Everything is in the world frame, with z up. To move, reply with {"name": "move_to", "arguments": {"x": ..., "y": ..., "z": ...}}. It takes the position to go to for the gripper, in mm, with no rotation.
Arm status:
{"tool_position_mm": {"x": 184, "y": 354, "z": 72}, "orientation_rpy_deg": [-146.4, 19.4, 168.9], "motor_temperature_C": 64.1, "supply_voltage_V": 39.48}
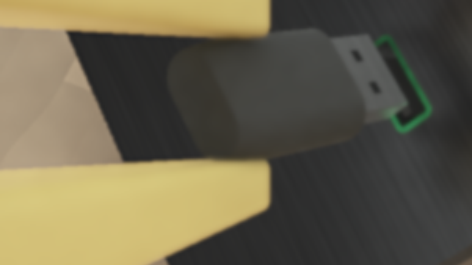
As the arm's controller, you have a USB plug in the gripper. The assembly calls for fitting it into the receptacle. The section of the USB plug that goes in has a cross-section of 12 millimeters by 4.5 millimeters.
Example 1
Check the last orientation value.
[-146.4, 19.4, 168.9]
